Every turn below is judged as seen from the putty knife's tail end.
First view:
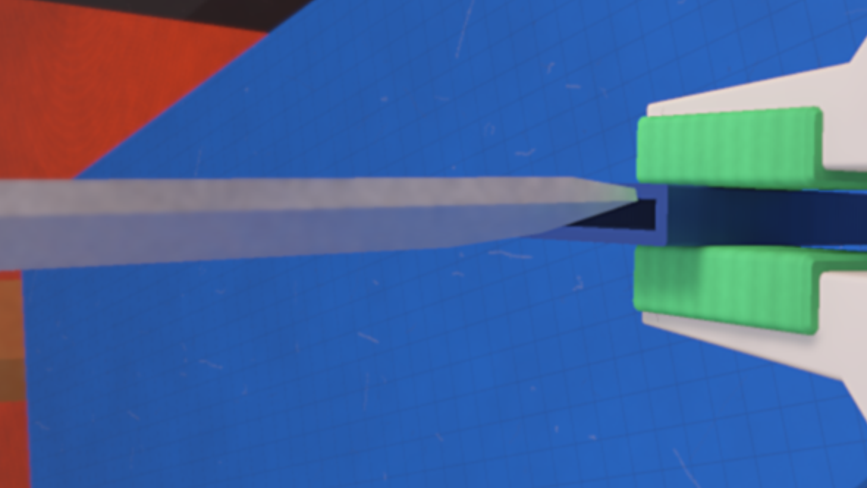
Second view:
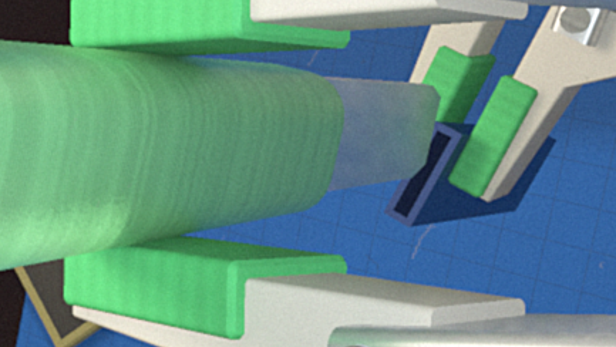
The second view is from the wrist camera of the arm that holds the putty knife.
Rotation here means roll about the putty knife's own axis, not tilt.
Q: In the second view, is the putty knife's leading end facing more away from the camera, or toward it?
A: Away

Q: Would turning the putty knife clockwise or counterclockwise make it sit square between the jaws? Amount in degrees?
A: Counterclockwise, 13°

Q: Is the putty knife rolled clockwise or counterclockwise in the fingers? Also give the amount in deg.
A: Clockwise, 13°
